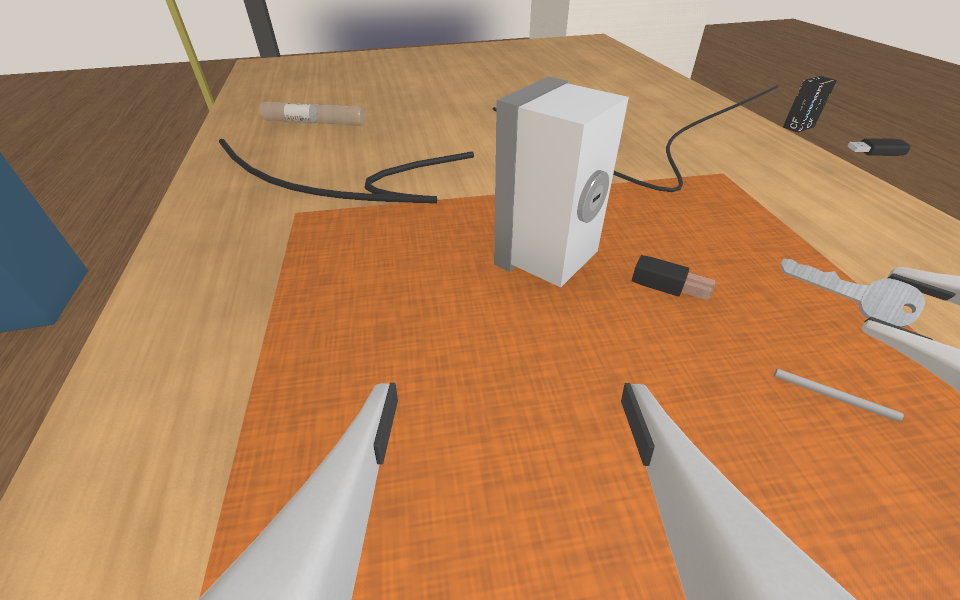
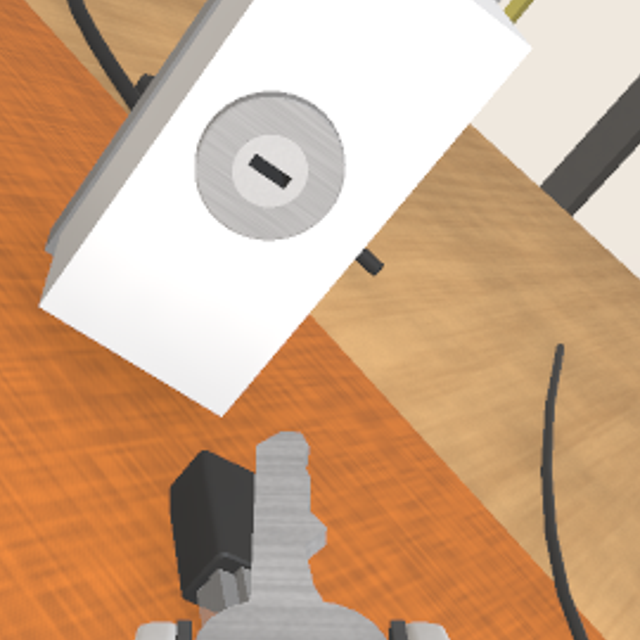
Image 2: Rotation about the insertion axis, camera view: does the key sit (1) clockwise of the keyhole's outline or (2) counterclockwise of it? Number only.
2

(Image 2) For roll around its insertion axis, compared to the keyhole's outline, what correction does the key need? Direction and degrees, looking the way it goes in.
Clockwise 36°

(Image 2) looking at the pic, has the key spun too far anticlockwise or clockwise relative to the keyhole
anticlockwise

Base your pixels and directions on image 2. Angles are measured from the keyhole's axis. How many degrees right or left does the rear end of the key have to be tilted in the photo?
2° right.

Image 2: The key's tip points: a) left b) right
b
